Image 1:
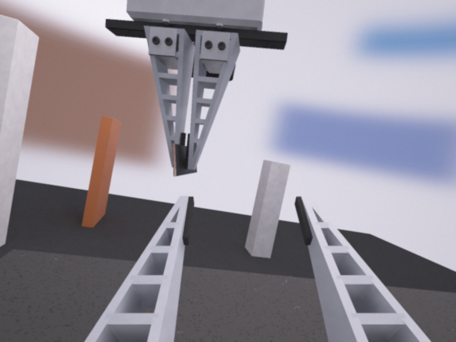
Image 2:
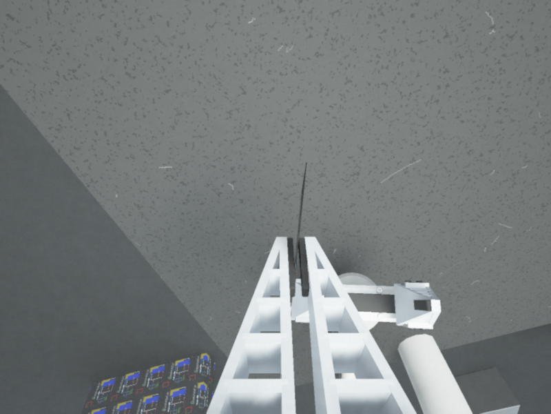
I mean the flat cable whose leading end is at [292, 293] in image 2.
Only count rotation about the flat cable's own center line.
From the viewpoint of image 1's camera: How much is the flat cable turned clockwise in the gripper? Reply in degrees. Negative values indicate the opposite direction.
-8.6
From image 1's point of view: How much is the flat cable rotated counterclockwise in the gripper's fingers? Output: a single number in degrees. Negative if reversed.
8.6
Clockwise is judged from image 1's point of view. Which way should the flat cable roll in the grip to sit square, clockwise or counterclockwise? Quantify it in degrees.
Clockwise, 8.6°
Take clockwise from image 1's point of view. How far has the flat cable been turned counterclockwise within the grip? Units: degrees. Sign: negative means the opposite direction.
8.6
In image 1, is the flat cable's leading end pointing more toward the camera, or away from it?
Toward
